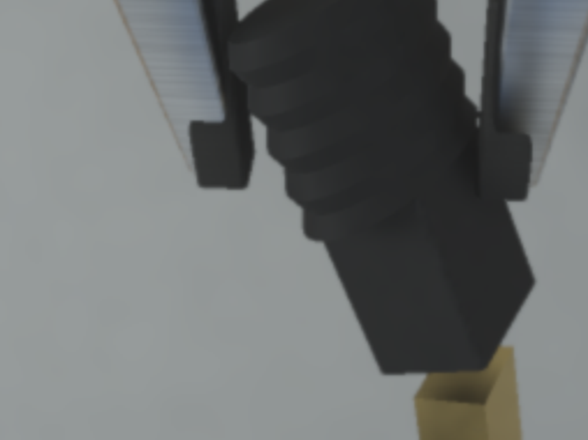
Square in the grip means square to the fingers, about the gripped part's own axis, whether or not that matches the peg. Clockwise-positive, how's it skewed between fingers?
+23°
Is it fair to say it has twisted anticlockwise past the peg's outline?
No
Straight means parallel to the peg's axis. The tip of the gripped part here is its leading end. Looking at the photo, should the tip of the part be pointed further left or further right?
It should be pointed further left.
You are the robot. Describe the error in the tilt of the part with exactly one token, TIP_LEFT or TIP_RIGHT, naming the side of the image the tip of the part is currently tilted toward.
TIP_RIGHT
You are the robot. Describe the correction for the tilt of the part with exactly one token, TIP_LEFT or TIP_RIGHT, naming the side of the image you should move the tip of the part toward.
TIP_LEFT
